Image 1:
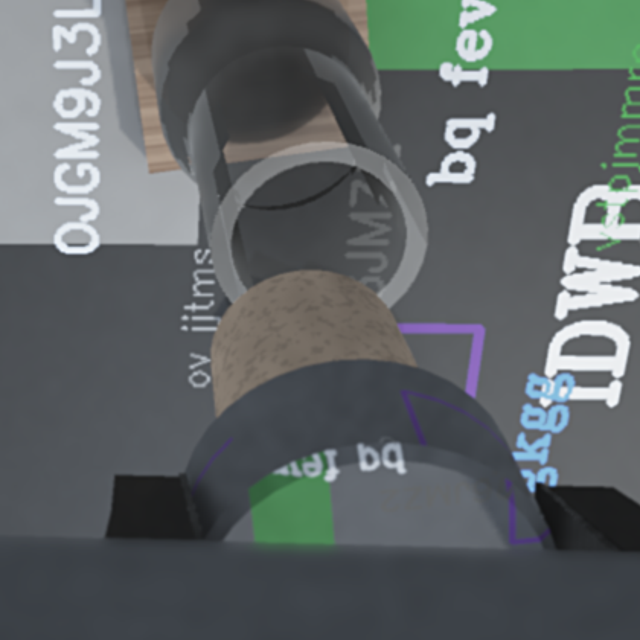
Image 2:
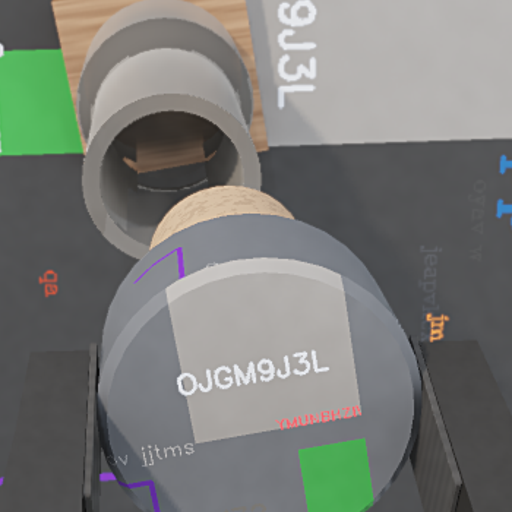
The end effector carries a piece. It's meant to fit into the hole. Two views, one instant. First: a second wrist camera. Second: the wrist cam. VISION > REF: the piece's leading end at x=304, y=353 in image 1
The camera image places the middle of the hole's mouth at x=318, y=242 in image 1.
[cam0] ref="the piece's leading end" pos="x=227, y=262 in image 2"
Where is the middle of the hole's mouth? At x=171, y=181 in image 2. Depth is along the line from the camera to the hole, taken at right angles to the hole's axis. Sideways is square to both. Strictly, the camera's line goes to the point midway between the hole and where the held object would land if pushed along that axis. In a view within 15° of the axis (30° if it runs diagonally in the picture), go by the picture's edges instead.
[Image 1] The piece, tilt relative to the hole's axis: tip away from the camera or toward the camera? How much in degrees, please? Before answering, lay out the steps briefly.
If it were straight, the piece would be seen about 31° from end-on
It's seen about 32° from end-on
Its back end leans 32 - 31 = 1° away from the camera, so its tip points toward the camera
=> toward, 1°
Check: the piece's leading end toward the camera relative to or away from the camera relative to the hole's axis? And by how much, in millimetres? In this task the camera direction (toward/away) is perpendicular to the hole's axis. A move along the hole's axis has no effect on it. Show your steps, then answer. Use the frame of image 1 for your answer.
Image 1: tip at x=304, y=353, hole at x=318, y=242
Image 2: tip at x=227, y=262, hole at x=171, y=181
Let g be the gap along the axis, d the offset away from image 1's camera, and s the offset to the right in image 1
s ≈ -5.5 mm
In image 1 it looks 10.9 mm out along the axis: 0.45 g + 0.89 d + 0.03 s = 10.9
In image 2 it looks 10.9 mm out along the axis: 0.29 g - 0.92 d + 0.28 s = 10.9
Solving: g = 31.6 mm, d = -3.6 mm
=> toward, 3.6 mm
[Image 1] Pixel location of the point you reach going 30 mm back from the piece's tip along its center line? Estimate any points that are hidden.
x=352, y=523
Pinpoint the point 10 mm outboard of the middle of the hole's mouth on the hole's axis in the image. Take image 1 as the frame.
x=330, y=276
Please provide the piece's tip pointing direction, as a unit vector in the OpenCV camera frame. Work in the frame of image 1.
[0.05, -0.44, 0.89]
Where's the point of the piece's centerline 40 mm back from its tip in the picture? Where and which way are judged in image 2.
x=260, y=413
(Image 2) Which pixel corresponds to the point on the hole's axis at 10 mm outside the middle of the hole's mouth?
x=173, y=201
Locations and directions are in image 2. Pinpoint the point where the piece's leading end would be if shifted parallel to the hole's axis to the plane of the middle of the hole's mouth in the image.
x=212, y=189
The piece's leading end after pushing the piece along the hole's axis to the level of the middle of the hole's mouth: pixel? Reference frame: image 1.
x=269, y=231
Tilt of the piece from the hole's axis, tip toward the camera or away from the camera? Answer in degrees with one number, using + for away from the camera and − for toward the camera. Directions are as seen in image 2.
1
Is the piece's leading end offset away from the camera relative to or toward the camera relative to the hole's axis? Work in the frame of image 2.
away
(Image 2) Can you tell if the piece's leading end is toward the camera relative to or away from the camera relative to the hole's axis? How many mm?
away, 2.2 mm
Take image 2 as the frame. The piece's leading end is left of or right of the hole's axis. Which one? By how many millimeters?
right, 6.2 mm
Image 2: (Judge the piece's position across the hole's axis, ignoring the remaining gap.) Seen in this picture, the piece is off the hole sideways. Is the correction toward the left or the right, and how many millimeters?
Toward the left, 6.2 mm
